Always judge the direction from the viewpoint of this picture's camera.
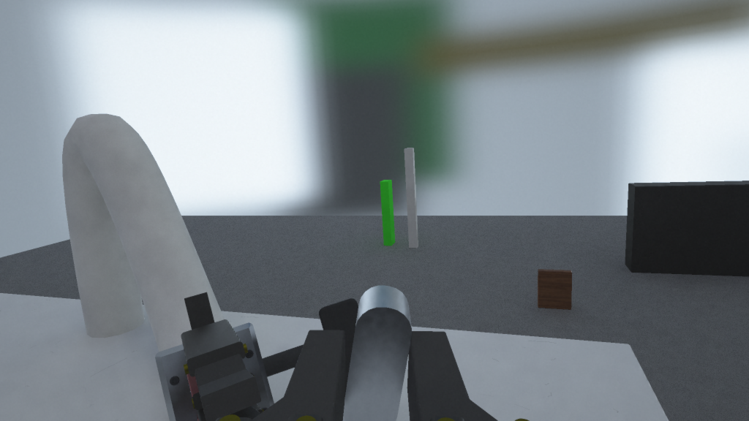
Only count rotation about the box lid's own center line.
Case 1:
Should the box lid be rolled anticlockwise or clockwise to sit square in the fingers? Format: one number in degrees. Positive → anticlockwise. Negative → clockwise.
+7.9
